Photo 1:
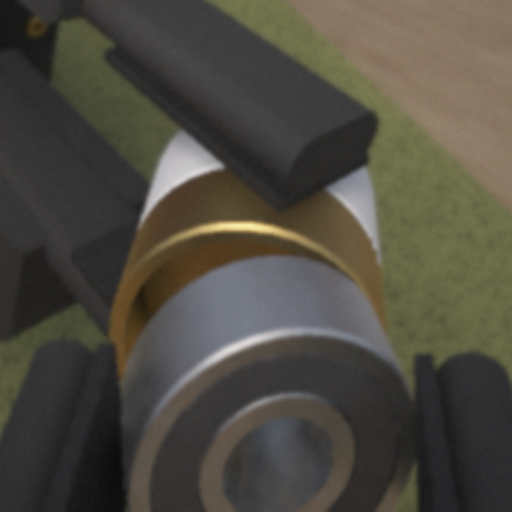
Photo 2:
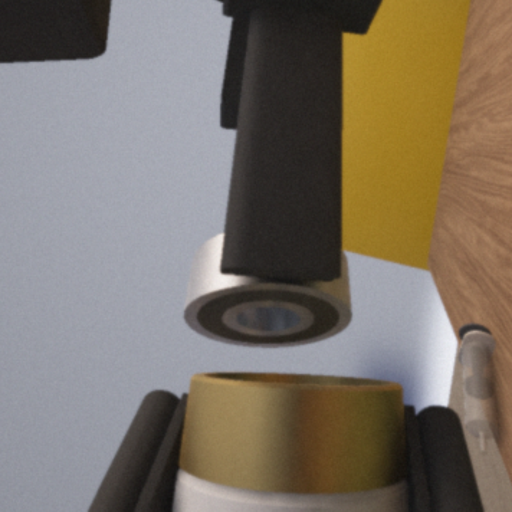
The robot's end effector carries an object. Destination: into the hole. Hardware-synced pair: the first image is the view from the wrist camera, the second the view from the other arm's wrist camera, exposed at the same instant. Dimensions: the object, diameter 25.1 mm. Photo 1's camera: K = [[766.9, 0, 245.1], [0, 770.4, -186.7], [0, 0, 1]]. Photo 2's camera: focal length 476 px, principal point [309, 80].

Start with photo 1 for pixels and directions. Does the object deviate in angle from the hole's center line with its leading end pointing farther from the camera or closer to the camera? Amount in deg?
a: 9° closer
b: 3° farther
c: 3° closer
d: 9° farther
b
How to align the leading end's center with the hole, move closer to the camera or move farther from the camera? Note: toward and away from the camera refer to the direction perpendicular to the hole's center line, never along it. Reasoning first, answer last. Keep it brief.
Photo 1: leading end at [256, 378], hole at [246, 351]
Photo 2: leading end at [268, 319], hole at [297, 378]
Let g be the gap along the axis, d the offset away from photo 1's camera, and s the offset to the right in photo 1
s ≈ 1.2 mm
In photo 1 it looks 1.9 mm out along the axis: 0.71 g + 0.7 d - 0.01 s = 1.9
In photo 2 it looks -4.7 mm across the axis (right is positive): 1.0 d - 0.01 s = -4.7
Solving: g = 7.3 mm, d = -4.7 mm
Final answer: Farther
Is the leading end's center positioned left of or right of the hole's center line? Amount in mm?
Right, 1.2 mm
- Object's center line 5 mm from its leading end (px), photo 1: [269, 428]
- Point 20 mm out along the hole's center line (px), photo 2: [303, 232]
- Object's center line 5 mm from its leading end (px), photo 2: [270, 286]
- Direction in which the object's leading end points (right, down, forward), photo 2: [0.02, 0.69, -0.72]
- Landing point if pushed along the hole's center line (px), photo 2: [264, 376]
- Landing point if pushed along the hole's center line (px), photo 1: [262, 315]
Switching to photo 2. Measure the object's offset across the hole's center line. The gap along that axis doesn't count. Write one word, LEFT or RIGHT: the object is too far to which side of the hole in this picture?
LEFT
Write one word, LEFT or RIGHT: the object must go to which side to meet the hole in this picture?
RIGHT
